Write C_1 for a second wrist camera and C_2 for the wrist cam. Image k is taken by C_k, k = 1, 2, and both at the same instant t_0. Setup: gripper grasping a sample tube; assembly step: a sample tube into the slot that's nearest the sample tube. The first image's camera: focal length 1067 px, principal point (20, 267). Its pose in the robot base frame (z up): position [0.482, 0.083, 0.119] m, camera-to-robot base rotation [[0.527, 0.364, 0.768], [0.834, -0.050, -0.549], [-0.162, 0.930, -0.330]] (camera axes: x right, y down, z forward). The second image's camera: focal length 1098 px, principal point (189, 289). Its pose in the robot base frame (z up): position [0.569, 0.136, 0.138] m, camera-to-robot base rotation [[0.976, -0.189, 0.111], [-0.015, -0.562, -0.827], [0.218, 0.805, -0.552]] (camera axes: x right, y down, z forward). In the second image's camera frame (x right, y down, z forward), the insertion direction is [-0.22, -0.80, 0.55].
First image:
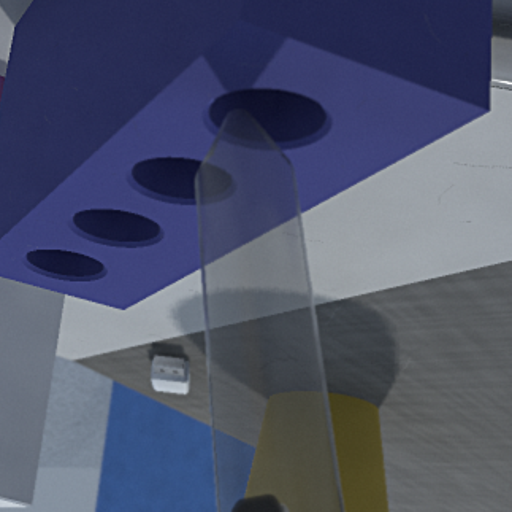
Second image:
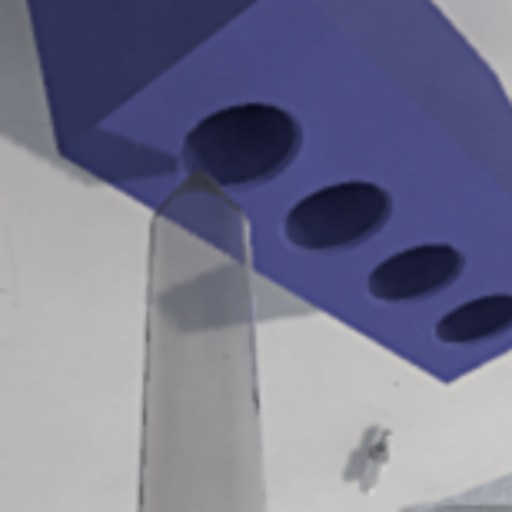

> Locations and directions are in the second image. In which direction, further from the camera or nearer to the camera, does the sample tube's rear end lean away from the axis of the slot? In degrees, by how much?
17.1° nearer
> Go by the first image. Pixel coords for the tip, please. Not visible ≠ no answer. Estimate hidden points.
(238, 117)
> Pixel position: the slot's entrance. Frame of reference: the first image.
(266, 120)
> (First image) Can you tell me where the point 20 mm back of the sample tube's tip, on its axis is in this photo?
(251, 247)
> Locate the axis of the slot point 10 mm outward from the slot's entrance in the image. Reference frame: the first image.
(258, 194)
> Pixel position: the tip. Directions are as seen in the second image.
(198, 179)
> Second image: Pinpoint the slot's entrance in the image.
(239, 150)
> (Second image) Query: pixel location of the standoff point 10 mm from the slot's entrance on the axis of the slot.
(260, 214)
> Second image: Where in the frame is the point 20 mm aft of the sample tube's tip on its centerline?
(199, 290)
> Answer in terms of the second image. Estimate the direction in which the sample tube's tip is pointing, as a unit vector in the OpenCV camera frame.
[0.00, -0.66, 0.75]
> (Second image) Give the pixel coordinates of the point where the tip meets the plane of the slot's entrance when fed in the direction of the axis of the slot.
(194, 165)
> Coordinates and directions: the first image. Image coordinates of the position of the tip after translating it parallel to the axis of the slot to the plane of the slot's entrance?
(239, 100)
